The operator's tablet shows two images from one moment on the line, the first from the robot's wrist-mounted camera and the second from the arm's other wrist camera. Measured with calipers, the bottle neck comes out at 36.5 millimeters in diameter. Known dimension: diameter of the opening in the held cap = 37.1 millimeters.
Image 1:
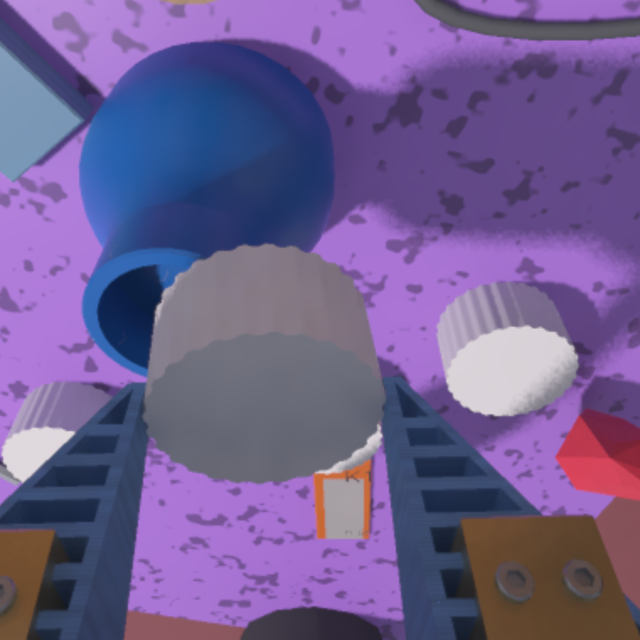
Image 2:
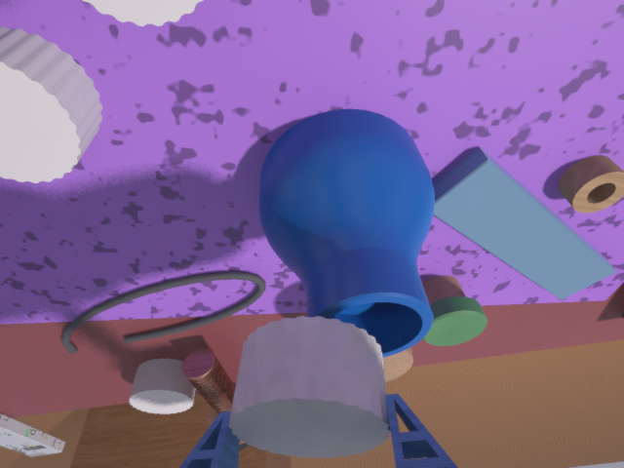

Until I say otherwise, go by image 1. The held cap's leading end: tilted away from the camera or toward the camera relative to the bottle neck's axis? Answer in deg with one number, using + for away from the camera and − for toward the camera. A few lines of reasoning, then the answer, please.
Leading end at (262, 325)
20 mm back along its center line: (265, 410)
If it were straight, that would be at (253, 407)
The difference has a component of 2.3 px away from the camera
At about 3.94 px/mm, that's 2.3 / 3.94 = 0.6 mm
Its tail end leans asin(0.6 / 20) = 2° that way, so its leading end points toward the camera
Answer: -2
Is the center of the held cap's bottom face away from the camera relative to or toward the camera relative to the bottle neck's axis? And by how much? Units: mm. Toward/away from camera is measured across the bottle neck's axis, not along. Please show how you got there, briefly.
Image 1: leading end at (262, 325), bottle neck at (172, 323)
Image 2: leading end at (312, 355), bottle neck at (370, 331)
Let g be the gap along the axis, d the offset away from image 1's camera, and s the offset to the right in image 1
s ≈ 17.5 mm
In image 1 it looks -3.5 mm out along the axis: 0.7 g + 0.71 d - 0.07 s = -3.5
In image 2 it looks 3.9 mm out along the axis: 0.87 g - 0.48 d - 0.1 s = 3.9
Solving: g = 3.1 mm, d = -6.2 mm
Answer: 6.2 mm toward
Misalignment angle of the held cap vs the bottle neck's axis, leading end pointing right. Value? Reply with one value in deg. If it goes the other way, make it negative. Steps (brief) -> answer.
Leading end at (262, 325)
20 mm back along its center line: (265, 410)
If it were straight, that would be at (253, 407)
The difference has a component of 12.6 px right
At about 5.86 px/mm, that's 12.6 / 5.86 = 2.2 mm
Its tail end leans asin(2.2 / 20) = 6° that way, so its leading end points left
Answer: -6
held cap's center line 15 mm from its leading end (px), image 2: (310, 407)
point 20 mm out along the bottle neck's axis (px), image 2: (385, 402)
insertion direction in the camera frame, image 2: [-0.07, -0.70, 0.71]
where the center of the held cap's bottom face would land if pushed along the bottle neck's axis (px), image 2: (311, 346)
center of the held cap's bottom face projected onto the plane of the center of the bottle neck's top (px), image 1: (263, 315)
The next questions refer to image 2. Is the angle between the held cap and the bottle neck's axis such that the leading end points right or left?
right
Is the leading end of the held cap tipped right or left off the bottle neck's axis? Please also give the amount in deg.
6° right
